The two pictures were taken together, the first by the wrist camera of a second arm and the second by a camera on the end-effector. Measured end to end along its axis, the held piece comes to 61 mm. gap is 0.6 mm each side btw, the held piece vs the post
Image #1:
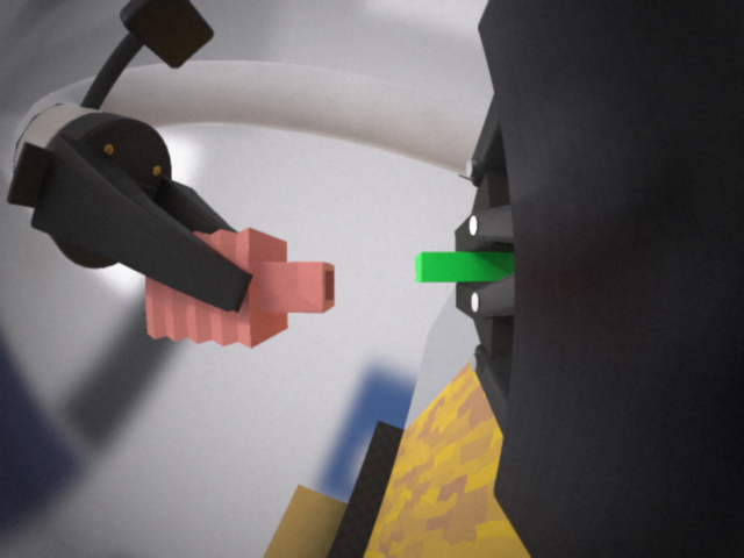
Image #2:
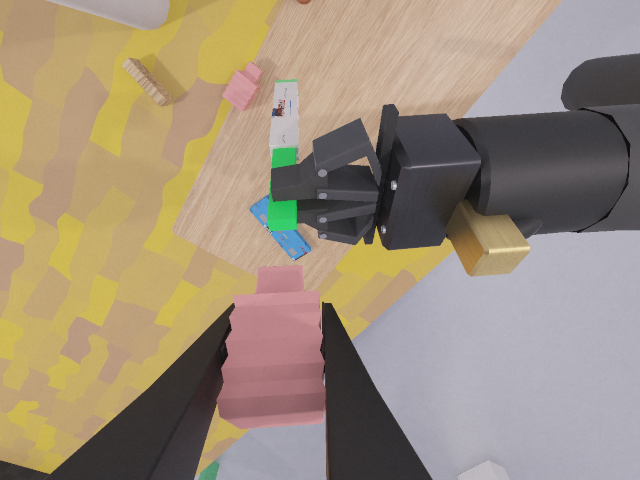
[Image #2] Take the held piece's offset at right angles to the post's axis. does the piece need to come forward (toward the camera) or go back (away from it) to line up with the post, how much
forward, 5.4 mm
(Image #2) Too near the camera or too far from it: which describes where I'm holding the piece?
Too far from it.
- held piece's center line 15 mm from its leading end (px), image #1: (284, 286)
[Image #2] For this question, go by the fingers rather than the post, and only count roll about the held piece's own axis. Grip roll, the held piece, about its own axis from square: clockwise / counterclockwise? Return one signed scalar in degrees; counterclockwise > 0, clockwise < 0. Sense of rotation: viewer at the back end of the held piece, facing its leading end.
0
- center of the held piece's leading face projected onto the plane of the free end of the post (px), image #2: (283, 231)
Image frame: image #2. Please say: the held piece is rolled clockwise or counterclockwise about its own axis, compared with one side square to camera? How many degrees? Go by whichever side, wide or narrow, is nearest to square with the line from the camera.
7 deg counterclockwise
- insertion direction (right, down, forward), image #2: [-0.06, -0.77, 0.64]
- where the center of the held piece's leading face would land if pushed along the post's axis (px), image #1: (418, 285)
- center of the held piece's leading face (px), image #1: (329, 286)
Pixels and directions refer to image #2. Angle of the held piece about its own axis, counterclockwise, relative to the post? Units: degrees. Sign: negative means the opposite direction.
-2
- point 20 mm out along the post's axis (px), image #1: (354, 268)
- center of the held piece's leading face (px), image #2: (281, 274)
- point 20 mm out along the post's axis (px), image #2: (281, 254)
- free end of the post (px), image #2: (282, 225)
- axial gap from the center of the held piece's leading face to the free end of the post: 2.78 cm
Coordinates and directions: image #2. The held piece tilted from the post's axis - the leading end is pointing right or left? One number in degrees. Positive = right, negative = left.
0
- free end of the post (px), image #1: (418, 268)
